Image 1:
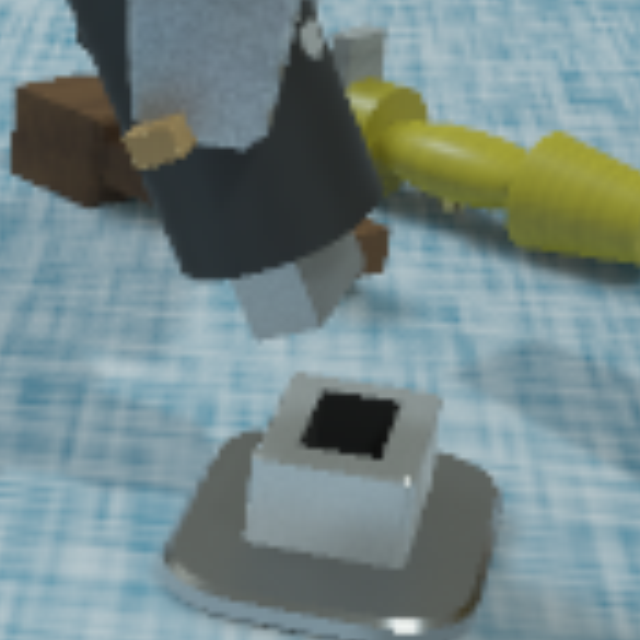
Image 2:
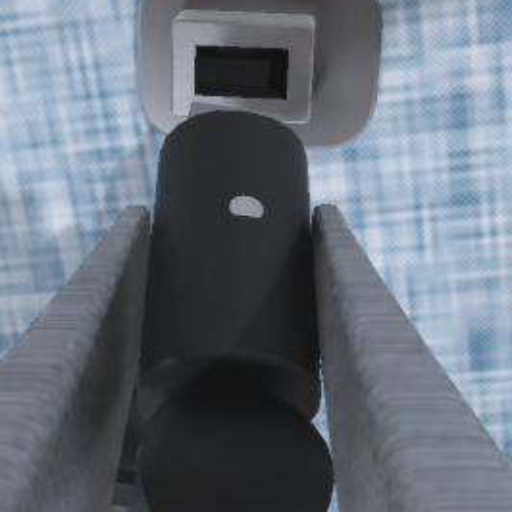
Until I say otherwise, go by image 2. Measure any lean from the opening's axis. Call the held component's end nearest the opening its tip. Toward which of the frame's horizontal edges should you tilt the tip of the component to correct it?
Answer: Toward the bottom edge
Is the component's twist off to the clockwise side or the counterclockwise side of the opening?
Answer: clockwise
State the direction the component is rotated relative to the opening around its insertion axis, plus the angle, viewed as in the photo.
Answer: clockwise, 10°
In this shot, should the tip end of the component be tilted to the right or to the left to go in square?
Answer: It should be tilted to the right.
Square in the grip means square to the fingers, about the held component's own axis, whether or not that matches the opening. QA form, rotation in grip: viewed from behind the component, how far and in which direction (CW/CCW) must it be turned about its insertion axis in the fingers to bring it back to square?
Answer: 12° CCW
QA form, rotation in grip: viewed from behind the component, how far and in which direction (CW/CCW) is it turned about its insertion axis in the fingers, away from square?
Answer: 12° CW
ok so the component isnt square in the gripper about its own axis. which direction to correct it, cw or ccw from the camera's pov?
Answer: ccw
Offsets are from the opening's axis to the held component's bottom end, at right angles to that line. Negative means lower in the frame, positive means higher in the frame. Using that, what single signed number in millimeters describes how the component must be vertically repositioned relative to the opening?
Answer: +5 mm
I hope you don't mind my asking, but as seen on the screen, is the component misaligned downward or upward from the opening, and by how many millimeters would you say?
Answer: Downward, 5 mm
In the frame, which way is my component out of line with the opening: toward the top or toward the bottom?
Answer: bottom
